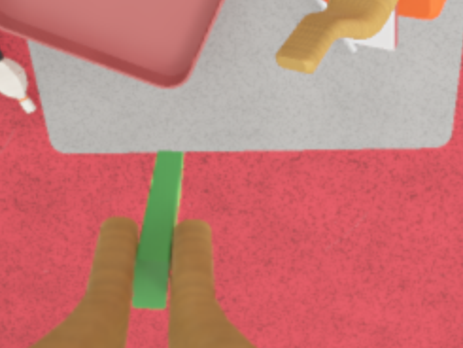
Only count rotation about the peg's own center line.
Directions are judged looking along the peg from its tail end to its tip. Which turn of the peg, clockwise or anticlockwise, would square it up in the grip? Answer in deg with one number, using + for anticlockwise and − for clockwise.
-1

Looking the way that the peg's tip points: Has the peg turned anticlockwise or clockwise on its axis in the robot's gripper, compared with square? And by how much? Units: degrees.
Anticlockwise, 1°

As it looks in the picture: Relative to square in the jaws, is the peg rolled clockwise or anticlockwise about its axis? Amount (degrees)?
Anticlockwise, 1°
